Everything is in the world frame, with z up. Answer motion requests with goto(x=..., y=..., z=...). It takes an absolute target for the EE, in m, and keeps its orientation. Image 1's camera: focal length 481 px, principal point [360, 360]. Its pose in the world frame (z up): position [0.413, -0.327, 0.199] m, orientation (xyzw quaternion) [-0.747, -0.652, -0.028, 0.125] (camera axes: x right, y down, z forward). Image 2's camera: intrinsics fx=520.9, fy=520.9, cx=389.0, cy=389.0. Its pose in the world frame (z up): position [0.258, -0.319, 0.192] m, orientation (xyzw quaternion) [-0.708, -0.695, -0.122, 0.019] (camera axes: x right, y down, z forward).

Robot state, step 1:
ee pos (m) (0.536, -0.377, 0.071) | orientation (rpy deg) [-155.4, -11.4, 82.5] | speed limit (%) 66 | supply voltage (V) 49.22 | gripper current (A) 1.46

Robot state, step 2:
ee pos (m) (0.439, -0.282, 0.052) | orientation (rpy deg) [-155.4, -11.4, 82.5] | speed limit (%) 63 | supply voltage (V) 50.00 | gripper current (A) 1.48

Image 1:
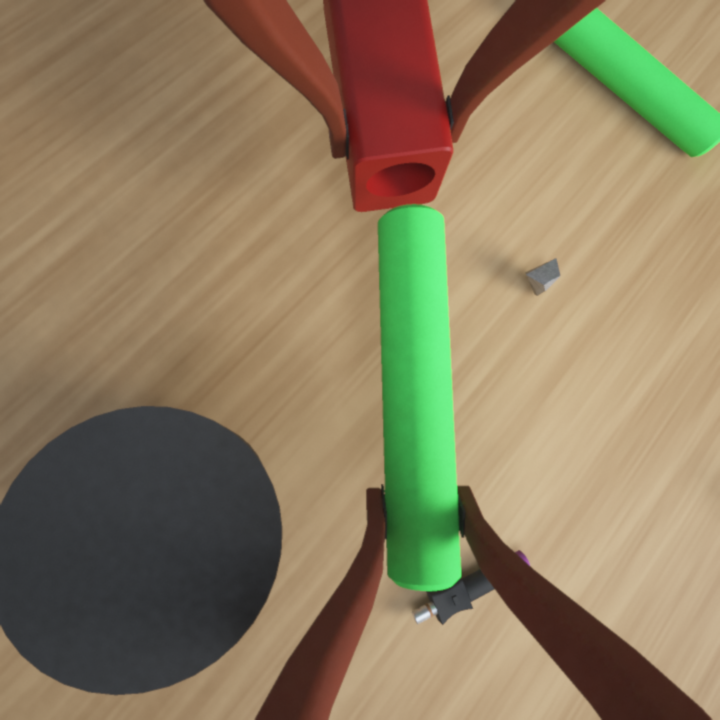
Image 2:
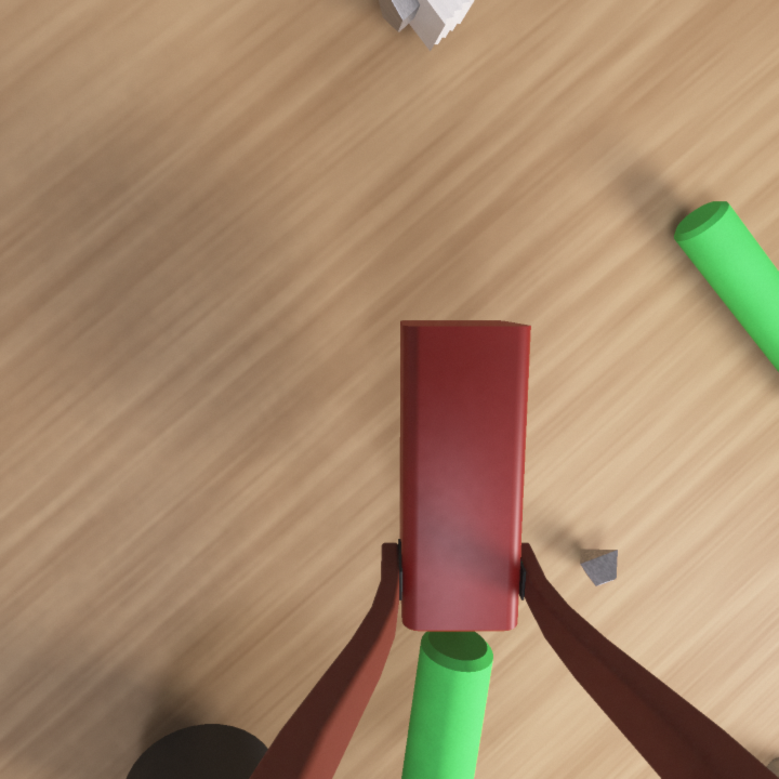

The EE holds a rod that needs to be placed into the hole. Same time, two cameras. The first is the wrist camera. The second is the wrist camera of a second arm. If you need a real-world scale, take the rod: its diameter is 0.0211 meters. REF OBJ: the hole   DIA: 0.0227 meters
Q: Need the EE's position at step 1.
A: (0.536, -0.377, 0.071)
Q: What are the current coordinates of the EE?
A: (0.439, -0.282, 0.052)
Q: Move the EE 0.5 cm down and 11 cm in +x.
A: goto(x=0.549, y=-0.282, z=0.047)
